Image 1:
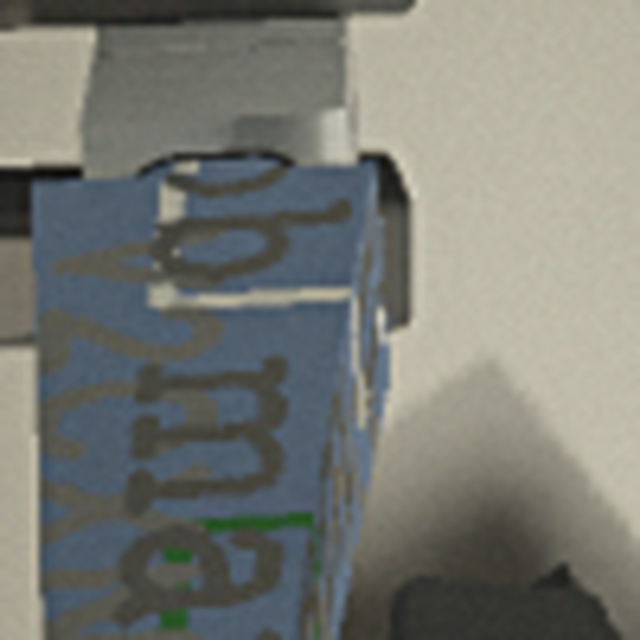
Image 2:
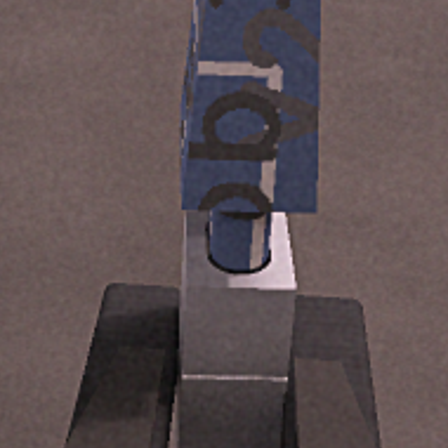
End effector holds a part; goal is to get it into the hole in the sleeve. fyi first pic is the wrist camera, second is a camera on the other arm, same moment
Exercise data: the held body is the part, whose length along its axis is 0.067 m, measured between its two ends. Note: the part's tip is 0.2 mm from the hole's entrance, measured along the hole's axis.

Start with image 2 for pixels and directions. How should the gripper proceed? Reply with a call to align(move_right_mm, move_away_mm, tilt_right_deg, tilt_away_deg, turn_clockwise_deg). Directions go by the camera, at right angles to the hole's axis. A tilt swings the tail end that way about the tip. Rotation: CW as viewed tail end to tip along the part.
align(0.0, 0.0, 0, 0, 0)

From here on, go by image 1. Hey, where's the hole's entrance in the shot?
[219, 206]

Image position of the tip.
[219, 207]

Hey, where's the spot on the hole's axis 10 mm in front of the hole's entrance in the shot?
[212, 292]

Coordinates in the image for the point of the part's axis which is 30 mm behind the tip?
[193, 504]

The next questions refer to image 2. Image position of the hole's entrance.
[238, 241]

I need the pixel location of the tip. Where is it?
[238, 240]

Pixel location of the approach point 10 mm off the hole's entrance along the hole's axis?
[245, 145]

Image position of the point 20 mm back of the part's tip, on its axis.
[252, 40]

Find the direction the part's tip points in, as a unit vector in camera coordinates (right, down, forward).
[-0.05, 0.91, 0.42]

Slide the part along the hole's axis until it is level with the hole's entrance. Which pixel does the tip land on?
[237, 242]

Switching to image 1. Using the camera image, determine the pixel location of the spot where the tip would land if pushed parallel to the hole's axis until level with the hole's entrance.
[219, 205]
